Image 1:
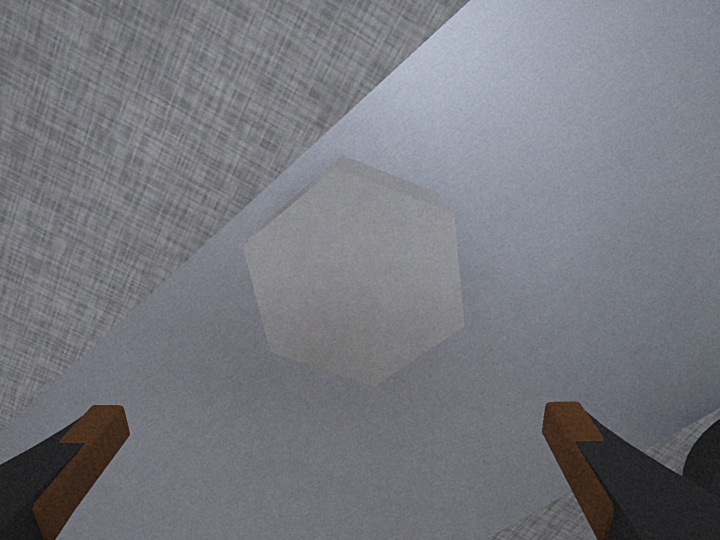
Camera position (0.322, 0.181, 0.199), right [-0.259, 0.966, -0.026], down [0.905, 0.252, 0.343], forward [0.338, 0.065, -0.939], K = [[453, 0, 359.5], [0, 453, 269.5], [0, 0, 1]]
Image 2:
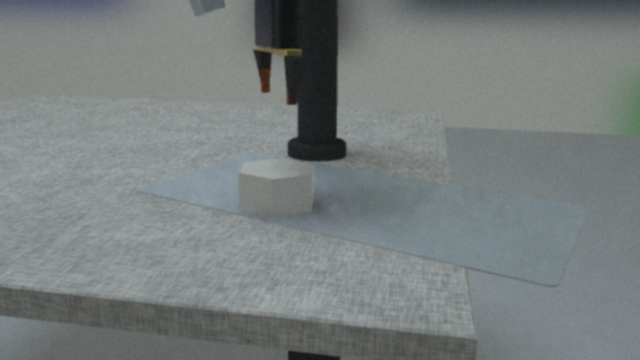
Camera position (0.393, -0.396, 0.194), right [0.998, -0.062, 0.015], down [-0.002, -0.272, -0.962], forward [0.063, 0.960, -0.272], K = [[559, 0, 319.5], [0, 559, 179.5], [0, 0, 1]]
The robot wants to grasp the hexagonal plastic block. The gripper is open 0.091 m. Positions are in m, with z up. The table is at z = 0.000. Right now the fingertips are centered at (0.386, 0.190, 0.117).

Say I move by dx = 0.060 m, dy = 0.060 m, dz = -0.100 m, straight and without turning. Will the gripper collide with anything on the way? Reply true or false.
false

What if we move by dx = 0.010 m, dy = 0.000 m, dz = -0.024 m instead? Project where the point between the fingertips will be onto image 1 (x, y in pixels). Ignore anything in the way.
(330, 391)

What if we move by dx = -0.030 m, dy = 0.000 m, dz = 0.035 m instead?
(365, 411)
